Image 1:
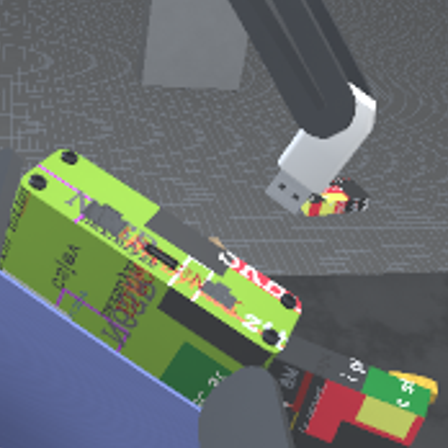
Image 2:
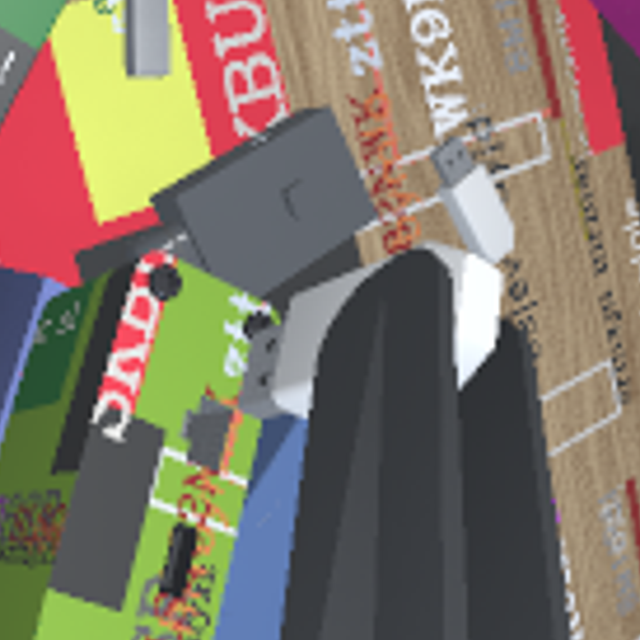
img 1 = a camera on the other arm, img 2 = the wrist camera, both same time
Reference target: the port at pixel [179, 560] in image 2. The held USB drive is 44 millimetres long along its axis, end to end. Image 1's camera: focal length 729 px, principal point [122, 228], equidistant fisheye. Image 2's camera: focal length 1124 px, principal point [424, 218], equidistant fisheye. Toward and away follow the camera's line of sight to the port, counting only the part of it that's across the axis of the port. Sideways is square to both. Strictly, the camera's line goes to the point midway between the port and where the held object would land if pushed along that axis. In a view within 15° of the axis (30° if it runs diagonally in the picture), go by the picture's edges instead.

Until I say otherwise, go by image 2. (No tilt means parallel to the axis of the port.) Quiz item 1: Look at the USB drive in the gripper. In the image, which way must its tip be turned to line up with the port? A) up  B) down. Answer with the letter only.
A
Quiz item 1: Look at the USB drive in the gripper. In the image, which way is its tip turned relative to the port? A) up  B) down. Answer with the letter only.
B
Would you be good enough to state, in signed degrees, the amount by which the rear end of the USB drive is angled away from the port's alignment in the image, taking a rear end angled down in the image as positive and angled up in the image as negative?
-3°
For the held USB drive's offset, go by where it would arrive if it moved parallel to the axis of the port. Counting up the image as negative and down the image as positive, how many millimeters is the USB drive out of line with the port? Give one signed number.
-27 mm
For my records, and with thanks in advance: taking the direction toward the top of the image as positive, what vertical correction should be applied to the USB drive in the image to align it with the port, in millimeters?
-27 mm
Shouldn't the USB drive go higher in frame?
No
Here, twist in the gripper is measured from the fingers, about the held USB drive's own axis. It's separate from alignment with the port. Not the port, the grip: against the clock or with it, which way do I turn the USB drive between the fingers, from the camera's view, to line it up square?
with
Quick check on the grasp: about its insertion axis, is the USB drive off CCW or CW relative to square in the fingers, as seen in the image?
CCW
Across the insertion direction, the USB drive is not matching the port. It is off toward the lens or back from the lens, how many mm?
Toward the lens, 4 mm.
